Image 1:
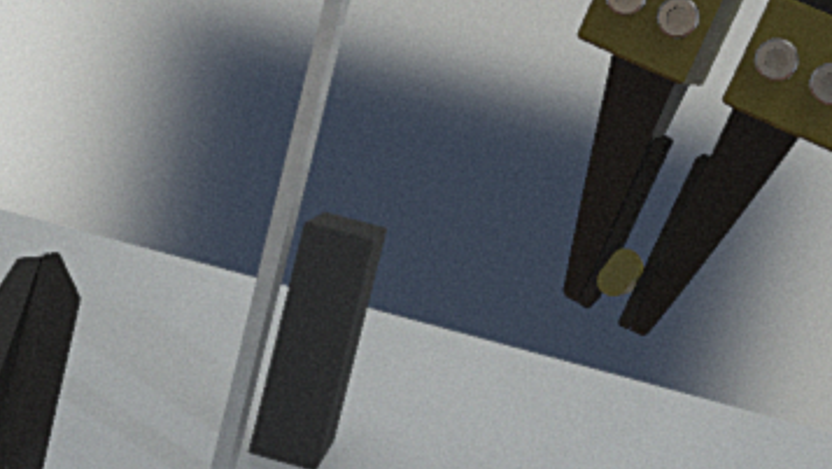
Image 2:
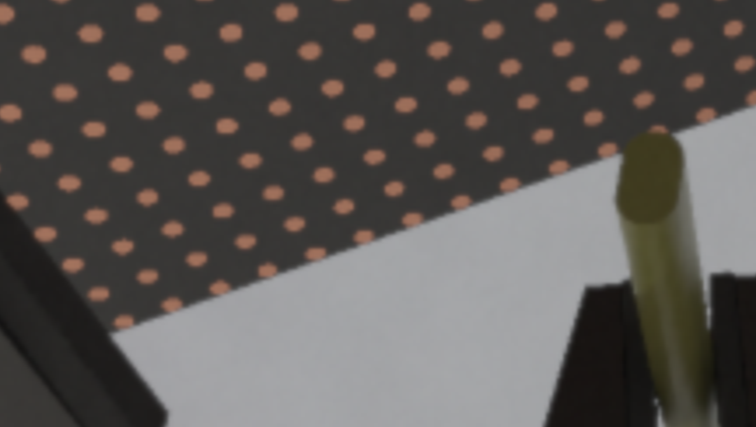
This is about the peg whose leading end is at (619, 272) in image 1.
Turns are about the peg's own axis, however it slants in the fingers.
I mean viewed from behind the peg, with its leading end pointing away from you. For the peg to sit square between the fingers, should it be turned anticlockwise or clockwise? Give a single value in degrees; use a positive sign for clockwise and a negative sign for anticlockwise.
11.3
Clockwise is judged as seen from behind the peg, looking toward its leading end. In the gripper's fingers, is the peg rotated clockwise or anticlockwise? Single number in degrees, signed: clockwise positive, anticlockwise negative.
-11.3
